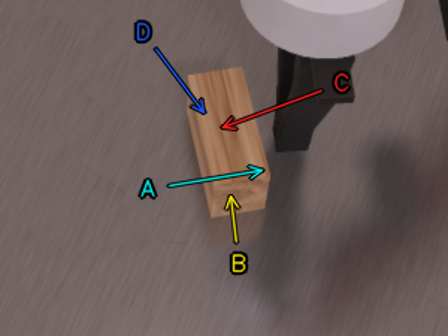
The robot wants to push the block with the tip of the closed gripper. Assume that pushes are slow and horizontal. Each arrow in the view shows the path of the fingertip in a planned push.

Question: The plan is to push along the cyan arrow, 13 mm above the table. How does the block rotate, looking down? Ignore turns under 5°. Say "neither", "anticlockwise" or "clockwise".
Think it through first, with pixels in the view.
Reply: The push goes from [168, 185] to [261, 170].
In the view, it goes mostly right.
The center of mass is at [226, 142]. Projected to the push's height, it's at [225, 148].
The push's line passes below the center of mass.
Pushing right, below the center of mass, turns it counterclockwise.
Answer: anticlockwise
